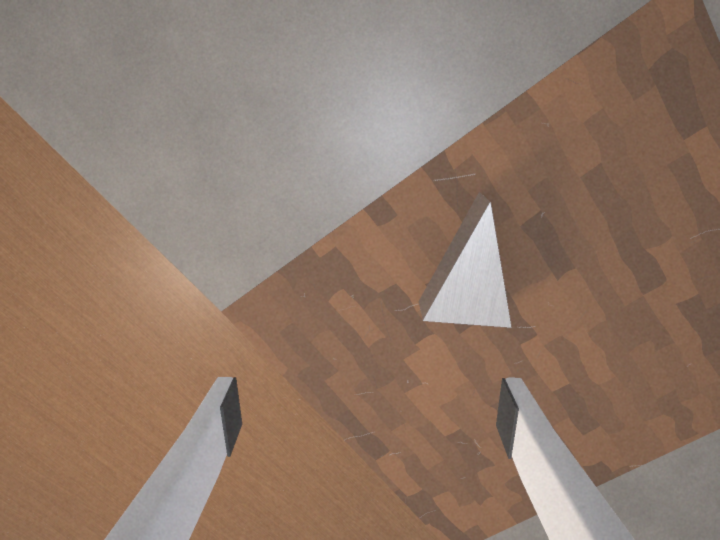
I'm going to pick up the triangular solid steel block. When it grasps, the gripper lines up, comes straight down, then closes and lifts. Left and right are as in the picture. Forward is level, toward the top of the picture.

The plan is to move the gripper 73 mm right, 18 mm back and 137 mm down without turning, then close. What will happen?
The fingers miss it, and close on air.

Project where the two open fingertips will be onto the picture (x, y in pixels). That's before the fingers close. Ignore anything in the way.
[406, 290] and [551, 290]

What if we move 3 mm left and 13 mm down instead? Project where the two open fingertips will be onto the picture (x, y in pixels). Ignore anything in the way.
[242, 379] and [483, 380]

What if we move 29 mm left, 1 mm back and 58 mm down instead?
[211, 325] and [406, 326]
